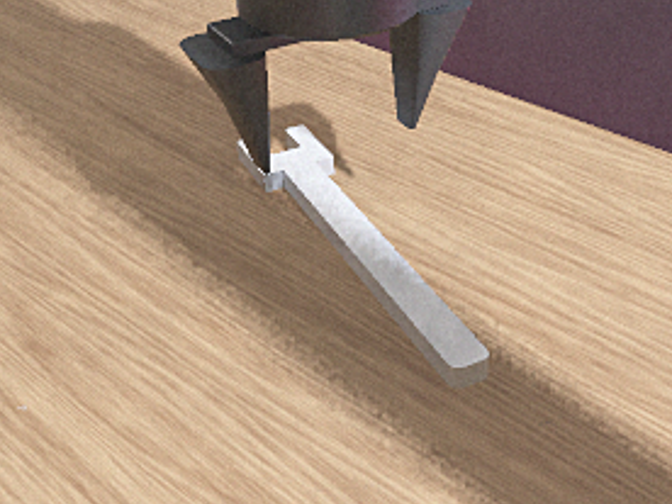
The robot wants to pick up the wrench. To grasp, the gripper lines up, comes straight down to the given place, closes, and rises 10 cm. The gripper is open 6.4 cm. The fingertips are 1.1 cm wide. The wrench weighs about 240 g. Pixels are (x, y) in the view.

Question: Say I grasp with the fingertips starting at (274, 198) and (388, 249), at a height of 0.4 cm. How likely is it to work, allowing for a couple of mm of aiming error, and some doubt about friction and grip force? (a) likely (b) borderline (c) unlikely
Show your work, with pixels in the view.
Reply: Way in: a finger hits the wrench at (381, 244).
Answer: c
